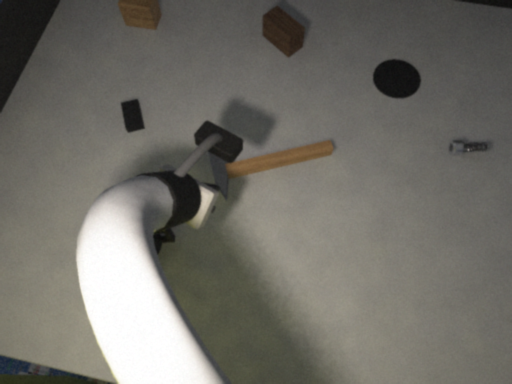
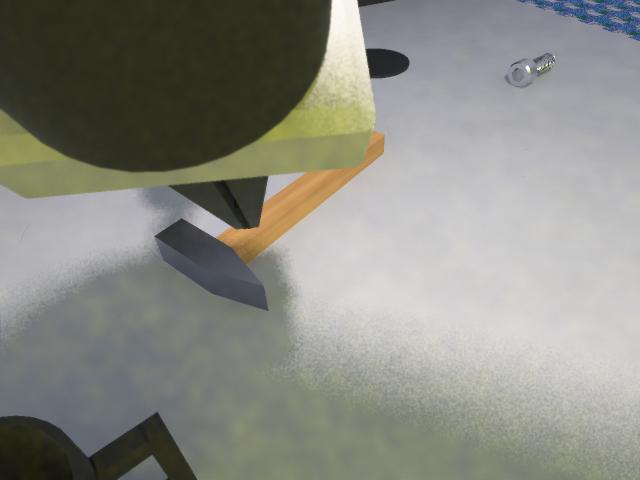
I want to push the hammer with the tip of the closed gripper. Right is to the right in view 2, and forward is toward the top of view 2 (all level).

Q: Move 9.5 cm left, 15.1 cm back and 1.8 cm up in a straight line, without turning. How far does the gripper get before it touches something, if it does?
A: All the way
